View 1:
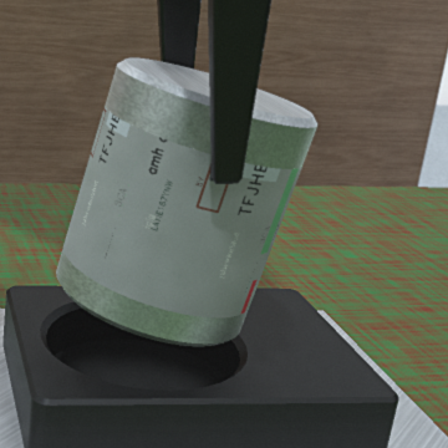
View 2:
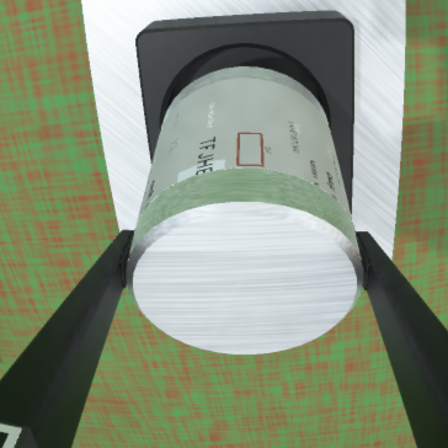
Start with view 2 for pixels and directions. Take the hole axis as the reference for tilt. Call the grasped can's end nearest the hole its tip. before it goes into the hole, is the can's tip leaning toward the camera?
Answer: yes
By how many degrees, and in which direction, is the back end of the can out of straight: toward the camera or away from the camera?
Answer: 11°, away from the camera
